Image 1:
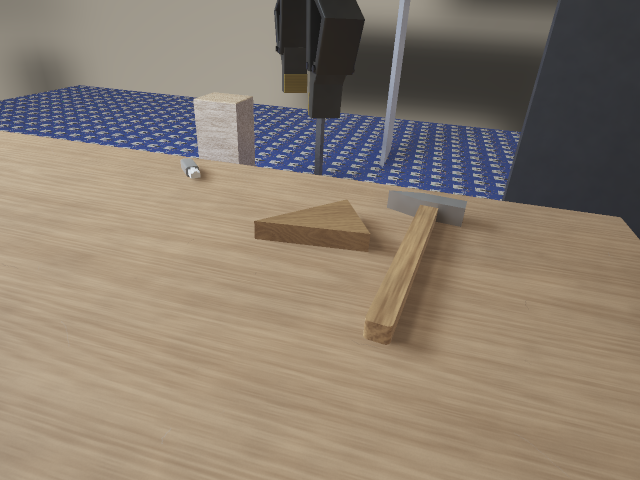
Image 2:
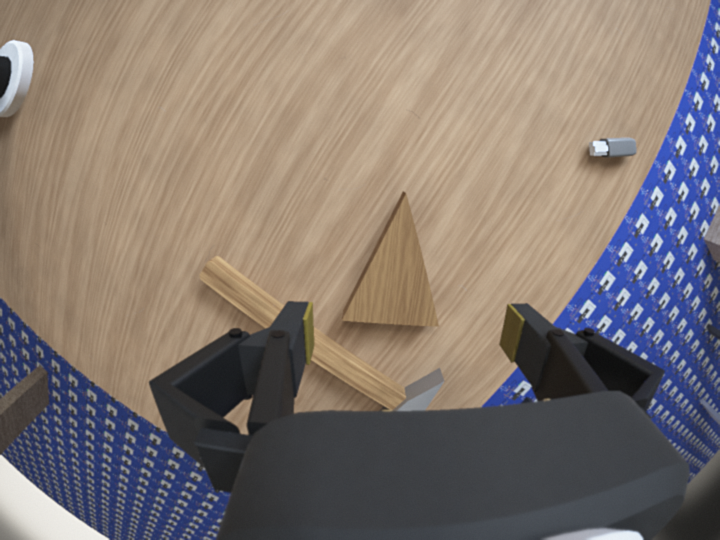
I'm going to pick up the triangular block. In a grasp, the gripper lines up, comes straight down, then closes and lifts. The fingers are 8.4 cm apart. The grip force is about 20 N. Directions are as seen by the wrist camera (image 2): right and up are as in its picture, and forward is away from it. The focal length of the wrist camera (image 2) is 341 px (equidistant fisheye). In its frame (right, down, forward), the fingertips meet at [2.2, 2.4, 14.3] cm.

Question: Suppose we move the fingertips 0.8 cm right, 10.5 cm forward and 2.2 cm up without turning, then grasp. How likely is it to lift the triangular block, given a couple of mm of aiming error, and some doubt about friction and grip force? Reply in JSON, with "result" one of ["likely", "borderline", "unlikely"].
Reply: {"result": "borderline"}

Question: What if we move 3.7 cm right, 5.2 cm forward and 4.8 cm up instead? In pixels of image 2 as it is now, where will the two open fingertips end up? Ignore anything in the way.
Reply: [390, 226] and [522, 232]

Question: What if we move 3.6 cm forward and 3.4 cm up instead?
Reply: [322, 249] and [477, 253]

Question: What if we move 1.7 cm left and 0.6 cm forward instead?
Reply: [278, 321] and [464, 324]

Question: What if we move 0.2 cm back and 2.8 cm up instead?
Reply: [312, 259] and [506, 263]
